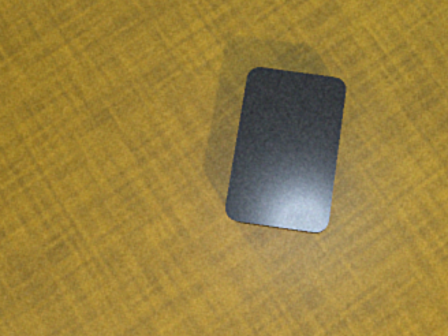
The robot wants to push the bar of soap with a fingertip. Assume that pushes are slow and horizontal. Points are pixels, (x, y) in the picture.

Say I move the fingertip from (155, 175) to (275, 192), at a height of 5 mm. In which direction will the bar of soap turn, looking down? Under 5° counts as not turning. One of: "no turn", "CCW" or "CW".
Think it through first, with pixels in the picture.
In the picture, it goes mostly right.
The center of mass is at (287, 151).
The push's line passes below the center of mass.
Pushing right, below the center of mass, turns it counterclockwise.
Answer: CCW
